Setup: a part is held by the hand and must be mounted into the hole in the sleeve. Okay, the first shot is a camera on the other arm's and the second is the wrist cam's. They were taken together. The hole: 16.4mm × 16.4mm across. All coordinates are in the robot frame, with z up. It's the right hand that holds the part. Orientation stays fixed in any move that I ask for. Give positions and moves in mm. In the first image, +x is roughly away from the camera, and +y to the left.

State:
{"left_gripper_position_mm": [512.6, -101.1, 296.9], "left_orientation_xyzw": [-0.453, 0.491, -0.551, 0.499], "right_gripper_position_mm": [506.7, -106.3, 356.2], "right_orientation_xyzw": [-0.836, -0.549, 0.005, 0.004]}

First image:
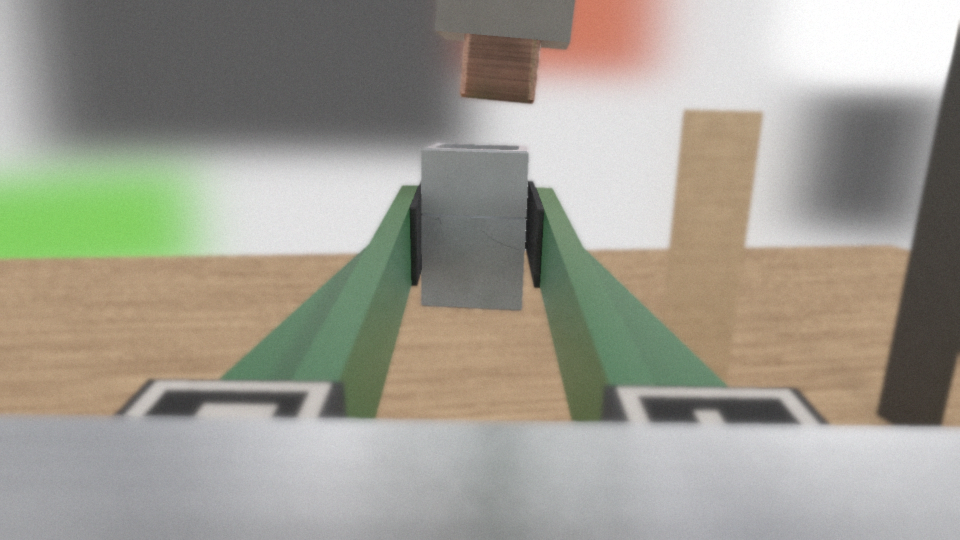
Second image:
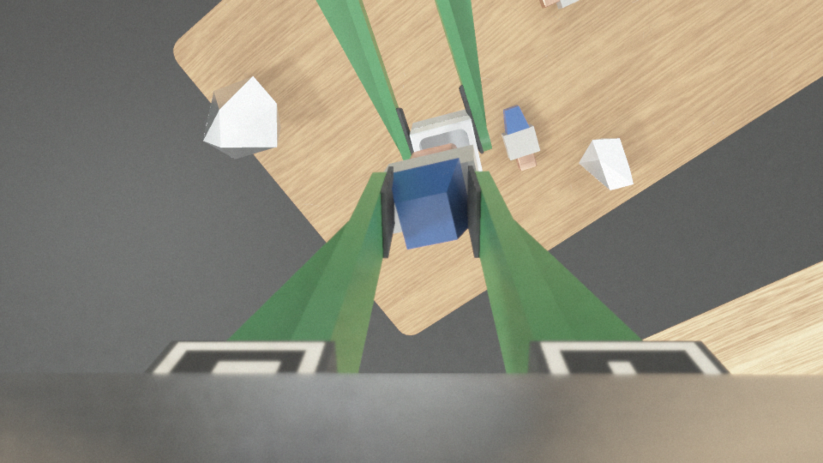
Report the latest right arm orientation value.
[-0.836, -0.549, 0.005, 0.004]

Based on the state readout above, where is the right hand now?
[506.7, -106.3, 356.2]

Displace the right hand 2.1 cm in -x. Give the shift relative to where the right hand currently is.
[-21.0, 0.0, 0.0]
